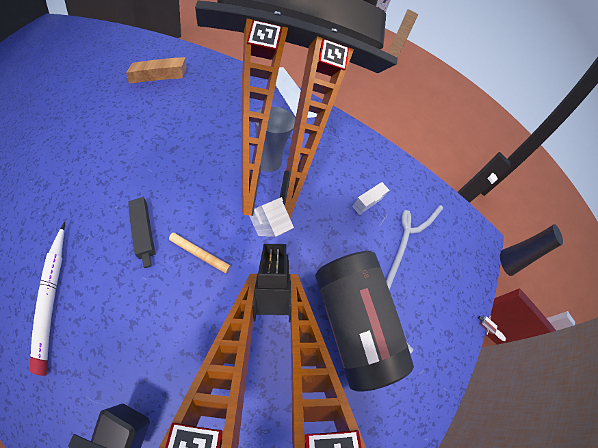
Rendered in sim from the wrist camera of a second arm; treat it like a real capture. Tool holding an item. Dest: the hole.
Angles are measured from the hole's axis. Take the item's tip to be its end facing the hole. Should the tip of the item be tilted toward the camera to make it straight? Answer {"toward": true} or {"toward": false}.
{"toward": false}
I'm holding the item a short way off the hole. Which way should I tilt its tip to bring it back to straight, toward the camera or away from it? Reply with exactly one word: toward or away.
away
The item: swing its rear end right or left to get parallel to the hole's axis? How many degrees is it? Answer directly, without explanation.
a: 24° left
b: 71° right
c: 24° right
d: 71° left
c
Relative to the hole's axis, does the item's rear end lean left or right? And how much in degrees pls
left, 24°
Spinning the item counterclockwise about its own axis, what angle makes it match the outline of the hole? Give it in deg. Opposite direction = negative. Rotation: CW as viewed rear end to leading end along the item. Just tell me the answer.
-23
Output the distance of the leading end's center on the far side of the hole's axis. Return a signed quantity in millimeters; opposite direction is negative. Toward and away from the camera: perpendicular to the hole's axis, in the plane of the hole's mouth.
9
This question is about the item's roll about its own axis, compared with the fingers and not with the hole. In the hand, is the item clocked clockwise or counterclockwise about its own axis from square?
counterclockwise
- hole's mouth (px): (273, 257)
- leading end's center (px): (274, 232)
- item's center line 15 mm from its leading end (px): (263, 208)
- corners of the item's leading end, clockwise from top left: (258, 236), (273, 229), (294, 227), (275, 236)
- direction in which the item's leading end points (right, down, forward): [0.40, 0.90, 0.14]
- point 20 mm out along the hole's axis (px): (273, 223)
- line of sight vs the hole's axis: 65°
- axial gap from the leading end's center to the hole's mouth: 11 mm
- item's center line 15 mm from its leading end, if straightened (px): (274, 207)
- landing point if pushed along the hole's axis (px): (274, 250)
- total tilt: 27°
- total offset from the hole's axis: 9 mm
